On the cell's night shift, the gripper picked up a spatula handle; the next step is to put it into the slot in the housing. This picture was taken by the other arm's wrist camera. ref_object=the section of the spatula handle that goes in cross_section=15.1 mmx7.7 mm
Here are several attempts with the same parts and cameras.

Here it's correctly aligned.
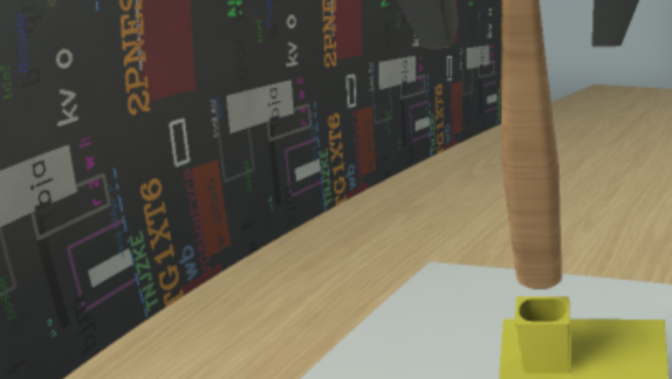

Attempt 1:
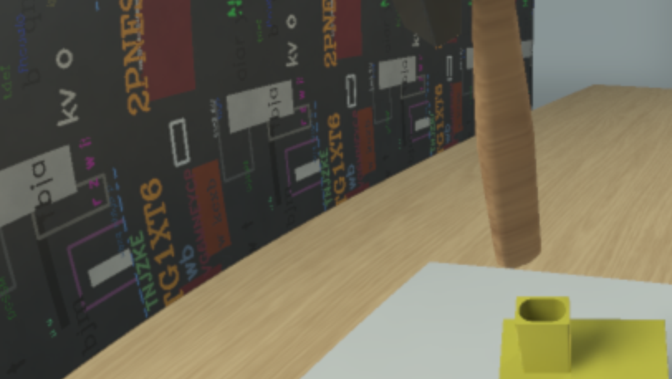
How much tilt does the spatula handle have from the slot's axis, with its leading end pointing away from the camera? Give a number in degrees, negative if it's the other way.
2

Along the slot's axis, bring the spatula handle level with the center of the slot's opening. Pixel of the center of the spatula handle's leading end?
(525, 303)

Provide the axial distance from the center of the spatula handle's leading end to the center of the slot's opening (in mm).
26.1 mm

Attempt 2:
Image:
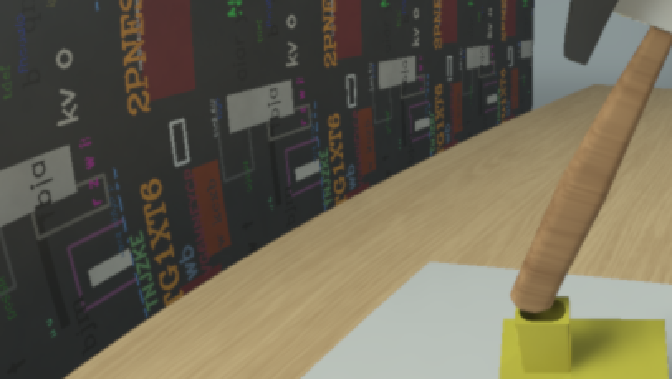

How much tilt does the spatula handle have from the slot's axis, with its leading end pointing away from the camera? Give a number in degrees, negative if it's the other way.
-6

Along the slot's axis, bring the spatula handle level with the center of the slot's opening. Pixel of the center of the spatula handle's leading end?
(528, 308)

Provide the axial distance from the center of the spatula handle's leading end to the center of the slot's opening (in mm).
1.8 mm

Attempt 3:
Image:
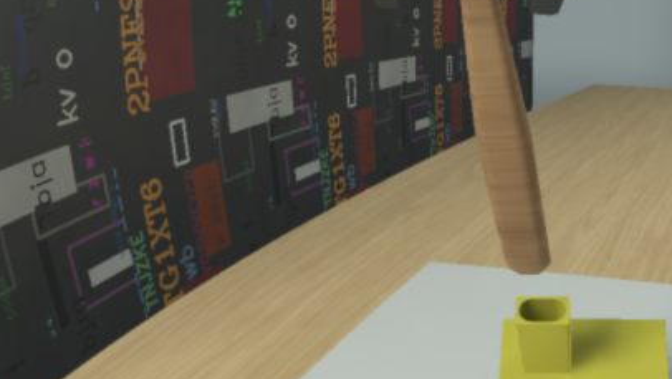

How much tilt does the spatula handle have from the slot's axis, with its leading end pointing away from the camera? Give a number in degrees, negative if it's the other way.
-5

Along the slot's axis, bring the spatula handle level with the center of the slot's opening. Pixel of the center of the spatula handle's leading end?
(533, 301)

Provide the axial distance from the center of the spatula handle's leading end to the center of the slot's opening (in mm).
19.6 mm

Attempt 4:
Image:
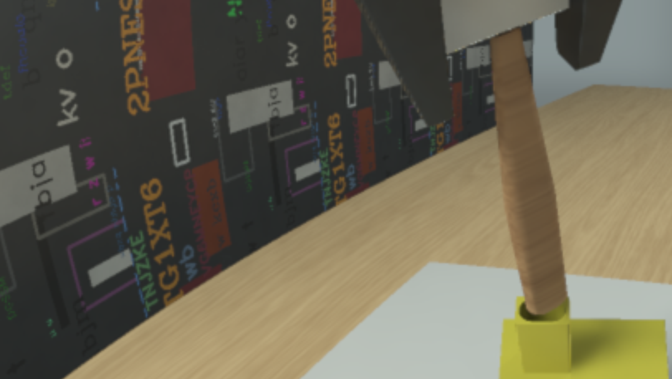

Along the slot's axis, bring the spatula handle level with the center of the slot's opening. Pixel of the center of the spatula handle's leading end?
(548, 313)

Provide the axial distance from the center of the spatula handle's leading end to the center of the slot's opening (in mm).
5.4 mm

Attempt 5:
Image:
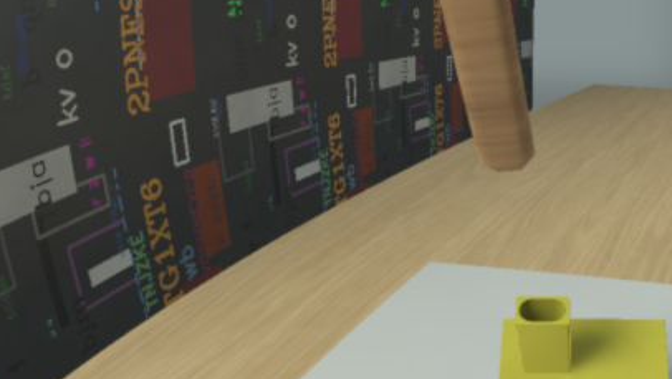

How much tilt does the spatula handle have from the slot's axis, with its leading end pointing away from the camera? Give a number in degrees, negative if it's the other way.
-5

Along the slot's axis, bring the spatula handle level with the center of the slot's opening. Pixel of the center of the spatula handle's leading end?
(526, 305)

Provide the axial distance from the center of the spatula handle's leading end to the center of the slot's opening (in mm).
70.3 mm

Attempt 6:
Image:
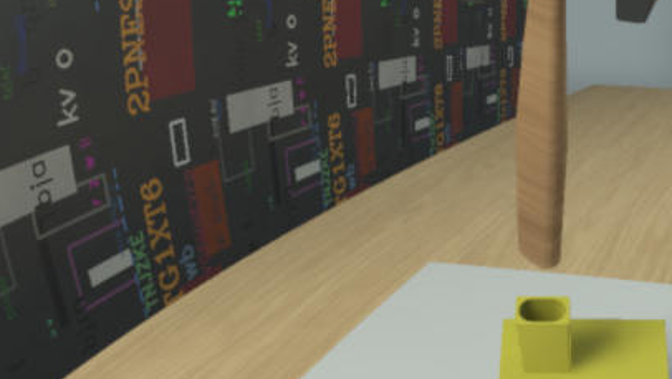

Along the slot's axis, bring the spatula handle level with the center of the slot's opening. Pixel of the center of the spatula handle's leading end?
(542, 298)

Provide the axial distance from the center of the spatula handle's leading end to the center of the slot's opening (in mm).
23.3 mm
